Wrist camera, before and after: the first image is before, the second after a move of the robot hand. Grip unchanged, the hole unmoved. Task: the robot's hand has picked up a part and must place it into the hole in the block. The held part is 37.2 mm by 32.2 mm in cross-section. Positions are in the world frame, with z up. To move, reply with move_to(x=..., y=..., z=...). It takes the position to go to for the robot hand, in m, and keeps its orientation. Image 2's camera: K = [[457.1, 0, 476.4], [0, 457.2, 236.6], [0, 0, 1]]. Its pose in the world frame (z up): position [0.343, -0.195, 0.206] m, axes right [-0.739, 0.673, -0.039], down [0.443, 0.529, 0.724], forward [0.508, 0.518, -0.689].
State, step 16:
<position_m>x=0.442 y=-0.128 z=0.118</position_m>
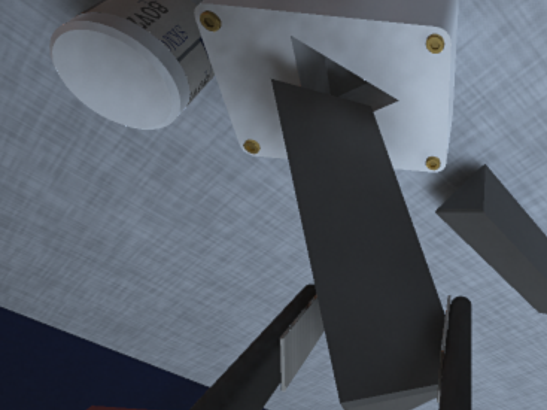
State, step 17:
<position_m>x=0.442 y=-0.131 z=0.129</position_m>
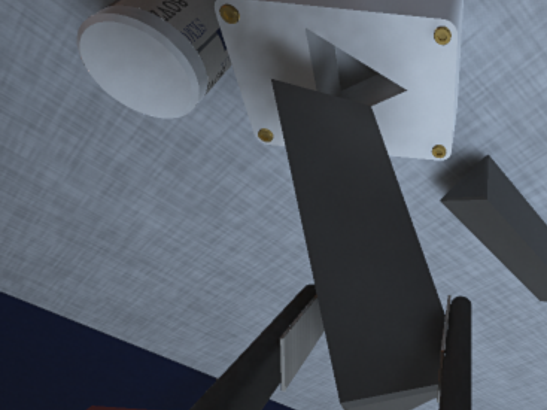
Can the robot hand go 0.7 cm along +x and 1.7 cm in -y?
move_to(x=0.449, y=-0.148, z=0.129)

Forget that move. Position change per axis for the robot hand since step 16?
x=0.000 y=-0.003 z=0.011

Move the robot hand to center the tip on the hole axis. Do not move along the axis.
move_to(x=0.435, y=-0.127, z=0.129)
